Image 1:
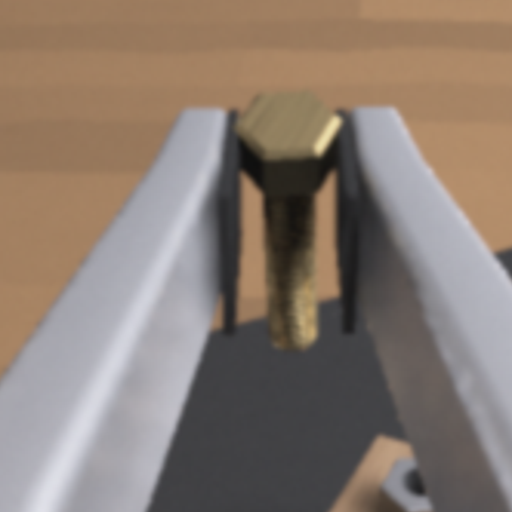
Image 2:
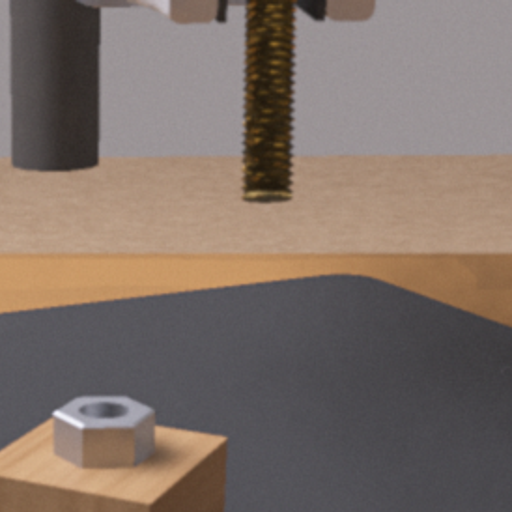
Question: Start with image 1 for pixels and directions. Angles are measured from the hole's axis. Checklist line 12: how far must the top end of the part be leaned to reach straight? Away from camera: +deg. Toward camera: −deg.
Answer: 19°
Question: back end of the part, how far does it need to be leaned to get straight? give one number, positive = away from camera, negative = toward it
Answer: +19°
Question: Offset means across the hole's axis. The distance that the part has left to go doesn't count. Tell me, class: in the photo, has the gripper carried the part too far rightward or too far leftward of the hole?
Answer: It has carried it too far leftward.
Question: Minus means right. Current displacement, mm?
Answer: 24.3 mm
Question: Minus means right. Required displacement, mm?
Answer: -24.3 mm
